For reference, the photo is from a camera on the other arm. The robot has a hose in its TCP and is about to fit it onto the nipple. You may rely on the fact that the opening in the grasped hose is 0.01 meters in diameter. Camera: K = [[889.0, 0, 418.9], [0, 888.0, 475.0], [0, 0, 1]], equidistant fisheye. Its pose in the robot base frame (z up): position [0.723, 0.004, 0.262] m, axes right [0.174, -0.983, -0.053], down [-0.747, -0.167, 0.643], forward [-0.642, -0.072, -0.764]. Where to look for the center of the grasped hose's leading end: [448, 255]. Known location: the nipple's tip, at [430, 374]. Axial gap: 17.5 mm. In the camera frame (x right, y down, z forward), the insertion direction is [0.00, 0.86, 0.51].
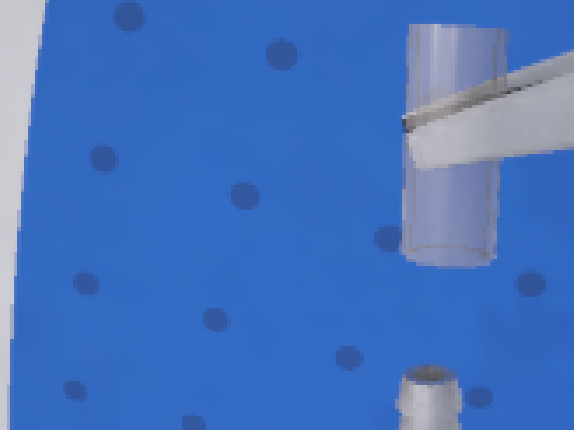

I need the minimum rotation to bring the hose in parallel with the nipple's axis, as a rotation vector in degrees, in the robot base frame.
[1, -2, 2]
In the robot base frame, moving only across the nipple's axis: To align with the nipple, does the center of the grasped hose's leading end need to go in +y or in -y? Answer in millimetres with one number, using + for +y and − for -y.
2
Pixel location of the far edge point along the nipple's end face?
[430, 363]
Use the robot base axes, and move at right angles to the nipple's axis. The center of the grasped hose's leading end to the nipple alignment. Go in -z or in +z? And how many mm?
0 mm
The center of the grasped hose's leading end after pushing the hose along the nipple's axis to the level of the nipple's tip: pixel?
[446, 373]
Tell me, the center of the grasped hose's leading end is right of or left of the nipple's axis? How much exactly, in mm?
2 mm right
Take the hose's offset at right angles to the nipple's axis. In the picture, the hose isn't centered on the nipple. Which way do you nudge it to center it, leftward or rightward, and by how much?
Leftward, 2 mm
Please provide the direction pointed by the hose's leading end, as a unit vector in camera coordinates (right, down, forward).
[-0.04, 0.88, 0.48]
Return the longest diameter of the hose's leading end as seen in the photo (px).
94
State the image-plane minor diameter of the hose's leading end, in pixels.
23
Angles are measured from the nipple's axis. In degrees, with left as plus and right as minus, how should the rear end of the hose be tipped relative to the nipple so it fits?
+2°
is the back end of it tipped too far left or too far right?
right
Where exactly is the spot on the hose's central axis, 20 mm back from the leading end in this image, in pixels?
[455, 108]
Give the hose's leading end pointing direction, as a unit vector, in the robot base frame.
[-0.97, -0.15, 0.20]
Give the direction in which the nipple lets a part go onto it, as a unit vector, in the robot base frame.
[-0.97, -0.18, 0.16]
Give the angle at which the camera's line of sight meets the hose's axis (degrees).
75
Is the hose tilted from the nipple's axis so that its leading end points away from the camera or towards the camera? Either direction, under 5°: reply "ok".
ok
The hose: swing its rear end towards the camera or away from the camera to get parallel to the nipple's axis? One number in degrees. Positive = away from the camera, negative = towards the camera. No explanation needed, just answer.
-2
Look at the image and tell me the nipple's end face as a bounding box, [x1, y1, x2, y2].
[403, 363, 456, 385]
